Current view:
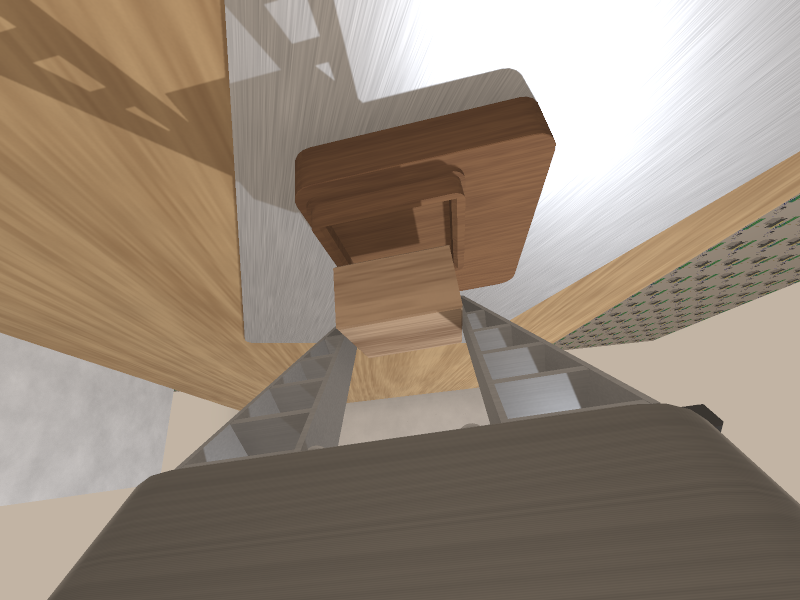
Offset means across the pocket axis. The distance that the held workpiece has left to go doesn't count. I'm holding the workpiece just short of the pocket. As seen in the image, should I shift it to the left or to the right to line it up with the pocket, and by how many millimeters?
To the right, 1 mm
